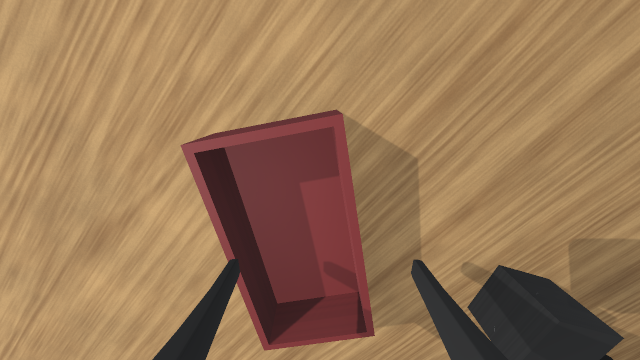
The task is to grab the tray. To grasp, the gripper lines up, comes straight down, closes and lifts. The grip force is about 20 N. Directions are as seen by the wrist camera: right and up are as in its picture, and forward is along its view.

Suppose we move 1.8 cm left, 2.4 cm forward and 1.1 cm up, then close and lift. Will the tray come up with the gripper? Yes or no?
Yes
